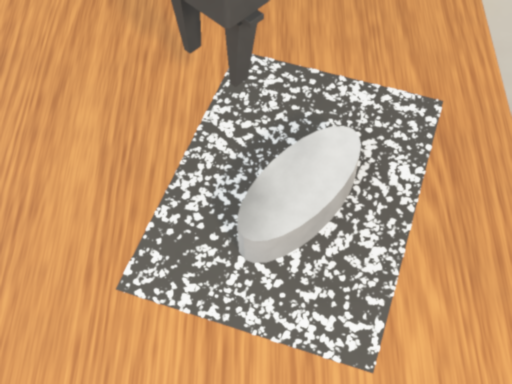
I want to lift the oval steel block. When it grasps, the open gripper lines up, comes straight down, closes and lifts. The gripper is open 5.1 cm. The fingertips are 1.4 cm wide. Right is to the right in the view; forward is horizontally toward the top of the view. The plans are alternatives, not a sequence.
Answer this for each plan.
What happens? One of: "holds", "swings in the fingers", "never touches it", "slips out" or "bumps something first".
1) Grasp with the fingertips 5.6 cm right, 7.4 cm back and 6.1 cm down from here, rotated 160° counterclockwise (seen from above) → bumps something first
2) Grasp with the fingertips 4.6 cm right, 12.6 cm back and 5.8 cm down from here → bumps something first
